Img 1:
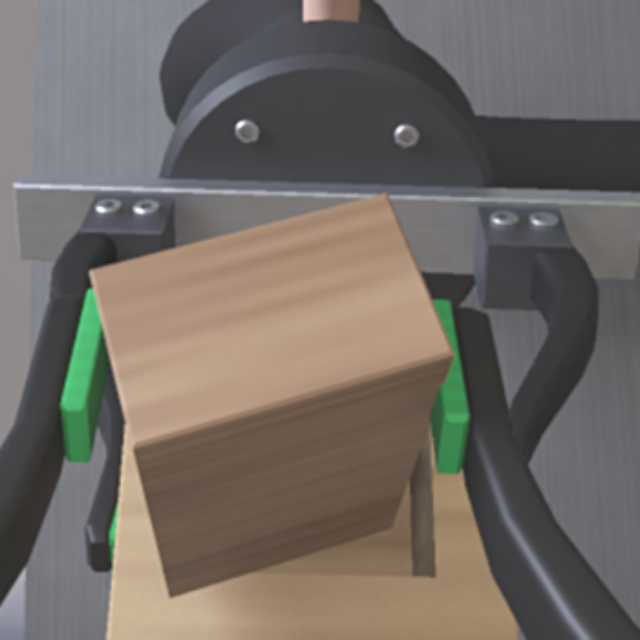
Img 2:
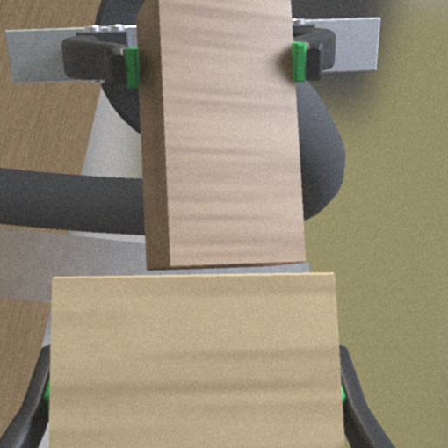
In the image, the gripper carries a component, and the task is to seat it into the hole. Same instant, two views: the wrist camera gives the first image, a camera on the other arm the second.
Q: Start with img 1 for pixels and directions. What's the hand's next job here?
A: Tilt the component's rear end 5 degrees toward the bottom of the picture, pivoting on its leading end. Twist it 19 degrees clockwise, as seen from its rear end. Move the component 6.4 mm to the right and 0.9 mm toward the top of the picture. Then guide it straight in.

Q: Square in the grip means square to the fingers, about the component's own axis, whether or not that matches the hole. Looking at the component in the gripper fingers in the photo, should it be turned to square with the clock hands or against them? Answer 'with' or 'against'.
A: with

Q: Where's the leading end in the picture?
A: (262, 497)

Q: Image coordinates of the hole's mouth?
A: (312, 494)

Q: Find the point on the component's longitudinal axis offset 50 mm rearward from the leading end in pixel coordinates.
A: (267, 335)

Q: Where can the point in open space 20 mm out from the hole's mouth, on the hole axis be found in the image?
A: (315, 458)

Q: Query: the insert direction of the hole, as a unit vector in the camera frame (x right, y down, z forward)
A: [0.01, 0.49, 0.87]

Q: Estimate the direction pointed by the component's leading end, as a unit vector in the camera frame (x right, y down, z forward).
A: [-0.02, 0.56, 0.82]

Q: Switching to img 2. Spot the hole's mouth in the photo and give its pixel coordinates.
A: (193, 282)

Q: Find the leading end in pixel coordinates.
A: (224, 267)

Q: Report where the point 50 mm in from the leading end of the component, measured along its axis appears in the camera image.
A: (212, 30)

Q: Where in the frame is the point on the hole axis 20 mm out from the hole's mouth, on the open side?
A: (191, 186)

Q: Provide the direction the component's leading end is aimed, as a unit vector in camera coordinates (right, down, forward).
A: [0.05, 1.00, -0.06]

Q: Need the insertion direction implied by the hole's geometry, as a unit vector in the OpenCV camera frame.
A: [0.02, 0.99, -0.15]

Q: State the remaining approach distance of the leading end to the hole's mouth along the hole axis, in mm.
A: 3.2 mm

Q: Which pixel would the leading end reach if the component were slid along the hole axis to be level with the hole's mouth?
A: (224, 282)

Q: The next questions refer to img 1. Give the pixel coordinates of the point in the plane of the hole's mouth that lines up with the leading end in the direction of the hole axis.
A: (263, 501)

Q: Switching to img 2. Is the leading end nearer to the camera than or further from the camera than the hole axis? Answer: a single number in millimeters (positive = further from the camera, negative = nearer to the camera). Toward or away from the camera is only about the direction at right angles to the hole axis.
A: 1.4

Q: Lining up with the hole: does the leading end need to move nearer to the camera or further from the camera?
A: nearer
